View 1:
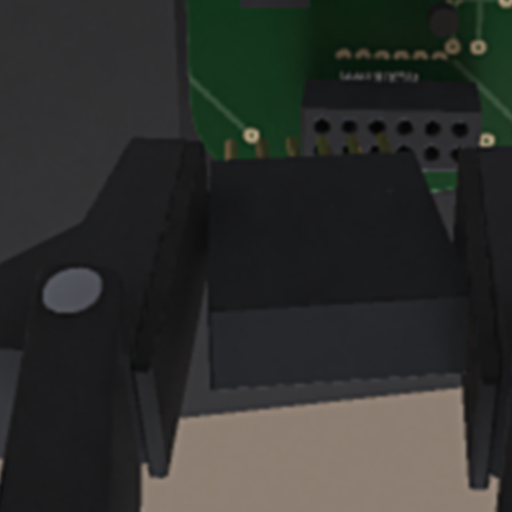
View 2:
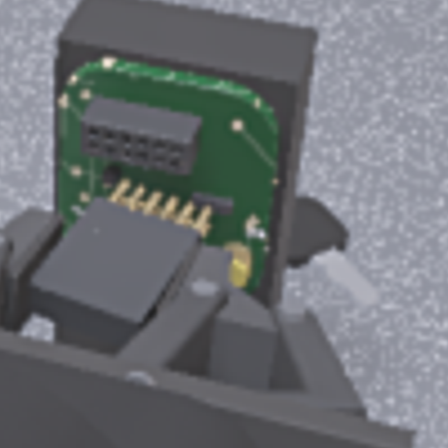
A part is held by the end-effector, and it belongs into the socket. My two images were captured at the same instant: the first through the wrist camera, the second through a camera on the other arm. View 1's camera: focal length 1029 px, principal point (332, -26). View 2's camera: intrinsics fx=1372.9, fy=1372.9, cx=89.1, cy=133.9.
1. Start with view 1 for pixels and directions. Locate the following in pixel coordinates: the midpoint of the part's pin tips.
(306, 155)
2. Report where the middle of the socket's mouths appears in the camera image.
(390, 140)
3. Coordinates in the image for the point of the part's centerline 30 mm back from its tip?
(334, 304)
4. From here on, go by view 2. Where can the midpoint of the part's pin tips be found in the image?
(165, 204)
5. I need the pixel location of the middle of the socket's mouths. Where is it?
(134, 148)
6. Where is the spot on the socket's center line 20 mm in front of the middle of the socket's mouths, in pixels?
(104, 207)
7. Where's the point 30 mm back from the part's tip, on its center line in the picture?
(97, 299)
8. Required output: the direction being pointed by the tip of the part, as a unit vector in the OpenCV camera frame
[0.45, -0.53, 0.72]
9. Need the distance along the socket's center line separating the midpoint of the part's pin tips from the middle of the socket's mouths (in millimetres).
11.4 mm
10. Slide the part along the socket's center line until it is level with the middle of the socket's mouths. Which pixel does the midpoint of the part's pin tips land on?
(180, 171)
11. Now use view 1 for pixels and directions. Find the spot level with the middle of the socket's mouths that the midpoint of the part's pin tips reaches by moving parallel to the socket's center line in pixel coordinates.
(313, 114)
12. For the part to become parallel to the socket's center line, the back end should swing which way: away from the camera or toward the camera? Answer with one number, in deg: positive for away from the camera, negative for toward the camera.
+1.2
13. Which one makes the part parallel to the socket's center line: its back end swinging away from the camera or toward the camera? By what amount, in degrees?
away, 1.2°
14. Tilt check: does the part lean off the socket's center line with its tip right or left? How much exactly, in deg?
left, 8.8°
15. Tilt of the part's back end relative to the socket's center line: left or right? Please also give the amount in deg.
right, 8.8°
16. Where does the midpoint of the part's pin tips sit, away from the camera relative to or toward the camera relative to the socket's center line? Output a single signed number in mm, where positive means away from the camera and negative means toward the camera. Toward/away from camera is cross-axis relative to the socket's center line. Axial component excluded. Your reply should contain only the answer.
-2.7
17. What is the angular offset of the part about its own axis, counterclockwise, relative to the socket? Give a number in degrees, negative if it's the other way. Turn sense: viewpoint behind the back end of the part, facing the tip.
0.0
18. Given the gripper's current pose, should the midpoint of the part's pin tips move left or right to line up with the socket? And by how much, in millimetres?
right, 10.0 mm
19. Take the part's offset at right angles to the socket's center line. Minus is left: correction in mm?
10.0 mm
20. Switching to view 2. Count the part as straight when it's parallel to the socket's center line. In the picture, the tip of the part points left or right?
right
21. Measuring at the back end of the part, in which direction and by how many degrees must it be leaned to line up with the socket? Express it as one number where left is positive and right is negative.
-8.2°
